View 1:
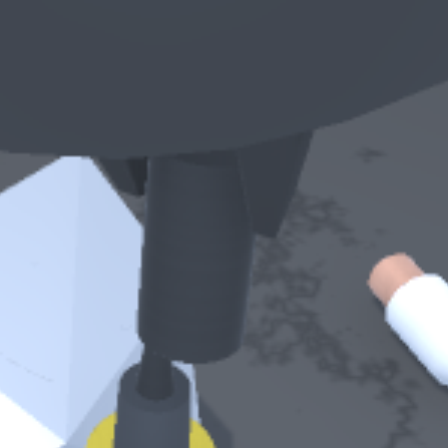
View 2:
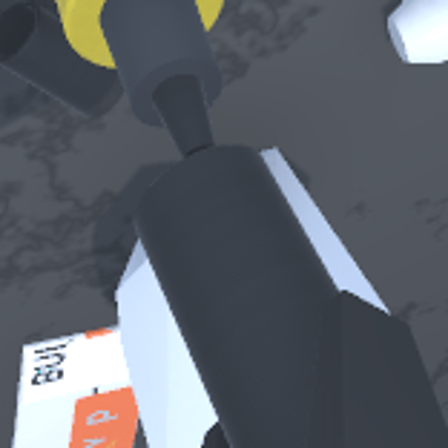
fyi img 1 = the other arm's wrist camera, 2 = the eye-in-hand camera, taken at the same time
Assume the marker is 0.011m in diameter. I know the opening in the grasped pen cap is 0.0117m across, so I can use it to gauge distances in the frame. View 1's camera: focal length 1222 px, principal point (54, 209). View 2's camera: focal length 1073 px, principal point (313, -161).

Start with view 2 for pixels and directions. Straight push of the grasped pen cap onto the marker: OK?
Not yet. Tilt the grasped pen cap's back end 6.2° left and 4.1° to the near side, pivoting on its leading end. Move the grasped pen cap 1 mm right and 4 mm to the near side. Then slide it straight on.
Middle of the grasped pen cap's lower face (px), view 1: (189, 332)
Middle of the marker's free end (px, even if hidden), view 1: (158, 339)
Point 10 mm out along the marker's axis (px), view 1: (161, 282)
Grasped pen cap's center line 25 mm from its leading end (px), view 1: (206, 165)
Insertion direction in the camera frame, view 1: [0.00, 0.80, 0.61]
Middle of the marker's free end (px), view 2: (200, 156)
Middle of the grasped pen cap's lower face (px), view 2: (200, 193)
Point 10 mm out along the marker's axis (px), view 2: (231, 240)
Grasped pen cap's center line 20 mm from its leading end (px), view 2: (291, 373)
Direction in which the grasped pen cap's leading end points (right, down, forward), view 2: [-0.47, -0.55, 0.69]
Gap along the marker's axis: 1 mm
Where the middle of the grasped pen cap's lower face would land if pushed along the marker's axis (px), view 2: (197, 185)
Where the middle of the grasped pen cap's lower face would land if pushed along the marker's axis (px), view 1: (189, 338)
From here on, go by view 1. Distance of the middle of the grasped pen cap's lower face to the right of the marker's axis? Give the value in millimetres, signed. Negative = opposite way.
4
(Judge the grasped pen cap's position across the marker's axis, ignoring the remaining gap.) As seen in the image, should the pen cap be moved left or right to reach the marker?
Left
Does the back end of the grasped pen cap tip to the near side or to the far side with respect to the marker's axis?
Far side
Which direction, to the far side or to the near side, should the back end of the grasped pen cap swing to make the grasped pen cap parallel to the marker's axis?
Near side
